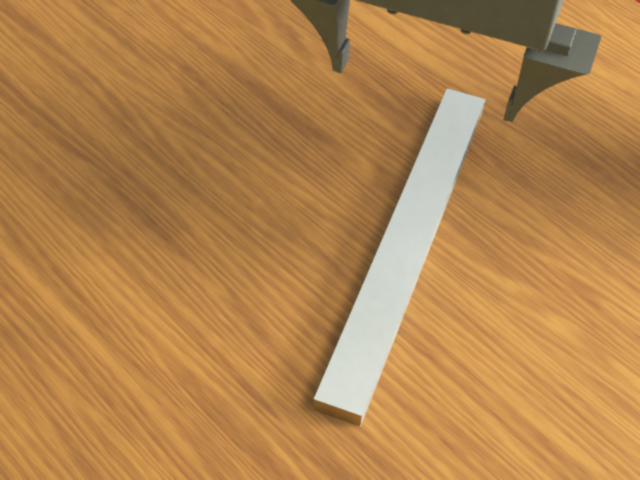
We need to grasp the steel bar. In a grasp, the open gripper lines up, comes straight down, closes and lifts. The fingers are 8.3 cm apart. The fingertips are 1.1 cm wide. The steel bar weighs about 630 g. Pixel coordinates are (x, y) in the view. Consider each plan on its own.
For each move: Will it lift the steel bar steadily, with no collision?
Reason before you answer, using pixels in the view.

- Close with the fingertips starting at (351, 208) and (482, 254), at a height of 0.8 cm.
Way in: clear.
The fingers overlap it by 0.4 cm from their tips.
Width at the pads: 2.6 cm
Once gripped, the pads press on it head-on.
Weight: about 630 g
Center of mass: (408, 237), 0.5 cm horizontally from the middle of where it's gripped
The pads can hold that.
Answer: Yes.

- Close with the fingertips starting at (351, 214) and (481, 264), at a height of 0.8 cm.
Way in: clear.
The fingers overlap it by 0.5 cm from their tips.
Width at the pads: 2.6 cm
Once gripped, the pads press on it about 5° from head-on.
Weight: about 630 g
Center of mass: (408, 237), 0.0 cm horizontally from the middle of where it's gripped
The pads can hold that.
Answer: Yes.
